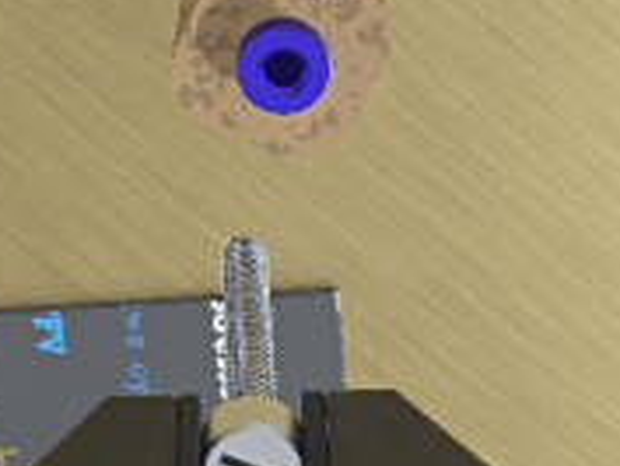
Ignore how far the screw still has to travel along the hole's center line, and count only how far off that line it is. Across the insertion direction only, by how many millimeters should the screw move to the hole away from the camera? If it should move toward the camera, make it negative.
-4 mm
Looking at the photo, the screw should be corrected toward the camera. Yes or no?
Yes
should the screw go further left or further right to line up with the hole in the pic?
further right
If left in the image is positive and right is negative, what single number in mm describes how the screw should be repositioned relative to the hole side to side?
-3 mm
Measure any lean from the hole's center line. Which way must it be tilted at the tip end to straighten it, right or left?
right
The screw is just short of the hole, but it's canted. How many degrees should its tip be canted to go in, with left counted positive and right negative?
-2.1°
